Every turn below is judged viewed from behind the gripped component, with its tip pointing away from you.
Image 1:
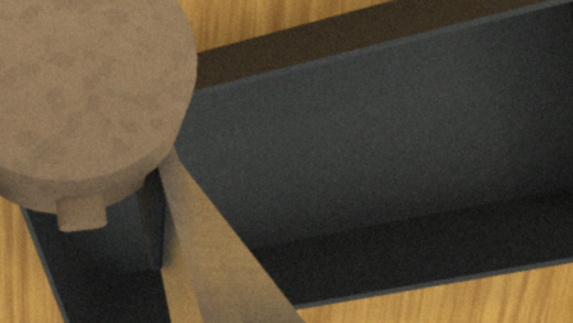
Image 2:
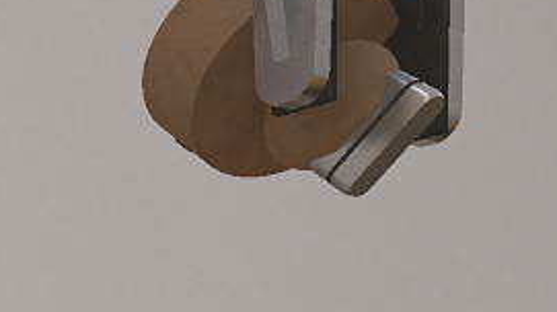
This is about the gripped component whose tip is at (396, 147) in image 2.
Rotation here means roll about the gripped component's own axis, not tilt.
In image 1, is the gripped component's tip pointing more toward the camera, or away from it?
away

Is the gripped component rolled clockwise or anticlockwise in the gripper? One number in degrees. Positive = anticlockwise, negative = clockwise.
7

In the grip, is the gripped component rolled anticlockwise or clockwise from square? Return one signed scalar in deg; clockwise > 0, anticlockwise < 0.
-7
